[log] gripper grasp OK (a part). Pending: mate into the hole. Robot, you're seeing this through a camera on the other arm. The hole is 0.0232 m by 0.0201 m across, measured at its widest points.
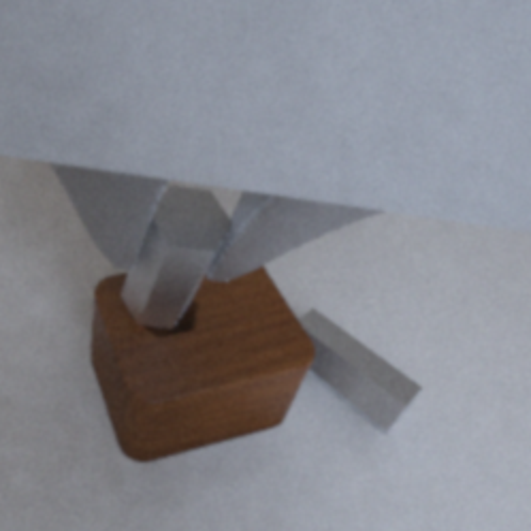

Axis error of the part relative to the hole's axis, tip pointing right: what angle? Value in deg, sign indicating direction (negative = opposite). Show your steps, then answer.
Tip at x=155, y=299
30 mm back along its center line: x=177, y=249
If it were straight, that would be at x=166, y=229
The difference has a component of 13.5 px right
At about 3.54 px/mm, that's 13.5 / 3.54 = 3.8 mm
Its top leans asin(3.8 / 30) = 7° that way, so its tip points left
Answer: -7

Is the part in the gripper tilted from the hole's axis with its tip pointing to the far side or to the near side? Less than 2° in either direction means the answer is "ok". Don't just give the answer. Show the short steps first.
If it were straight, the part would be seen about 42° from end-on
It's seen about 30° from end-on
Its top leans 42 - 30 = 12° to the near side, so its tip points to the far side
Answer: Far side

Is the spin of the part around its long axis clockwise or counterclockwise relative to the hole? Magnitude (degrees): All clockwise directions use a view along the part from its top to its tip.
19° clockwise

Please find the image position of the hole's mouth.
x=165, y=309

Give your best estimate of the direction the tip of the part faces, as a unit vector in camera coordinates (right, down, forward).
[-0.18, 0.52, 0.84]

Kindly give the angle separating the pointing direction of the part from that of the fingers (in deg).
0

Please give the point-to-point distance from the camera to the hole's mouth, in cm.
20.0 cm

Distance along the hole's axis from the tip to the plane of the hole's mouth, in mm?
5.1 mm

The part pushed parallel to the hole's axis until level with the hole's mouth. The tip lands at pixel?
x=154, y=309
